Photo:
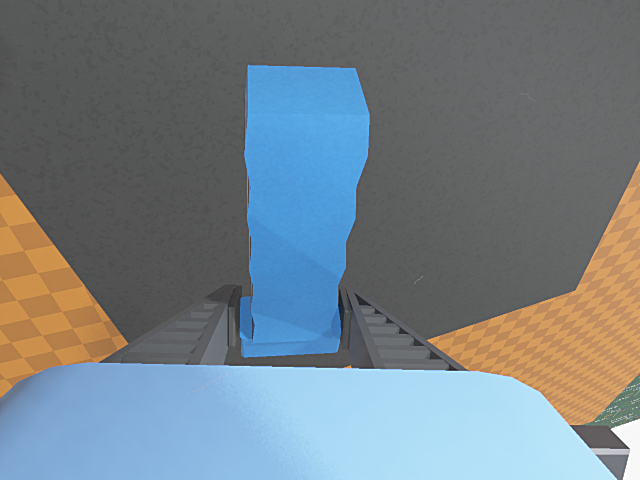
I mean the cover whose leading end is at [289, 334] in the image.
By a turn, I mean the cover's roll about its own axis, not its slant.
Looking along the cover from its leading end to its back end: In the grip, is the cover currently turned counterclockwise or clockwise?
Clockwise
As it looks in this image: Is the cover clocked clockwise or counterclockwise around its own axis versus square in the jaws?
Counterclockwise
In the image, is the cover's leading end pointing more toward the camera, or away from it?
Away
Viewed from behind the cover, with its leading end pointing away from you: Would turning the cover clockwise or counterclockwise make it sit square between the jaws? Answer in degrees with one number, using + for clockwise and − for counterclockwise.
5
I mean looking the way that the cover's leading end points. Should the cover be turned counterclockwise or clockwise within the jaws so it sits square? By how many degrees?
Clockwise, 5°
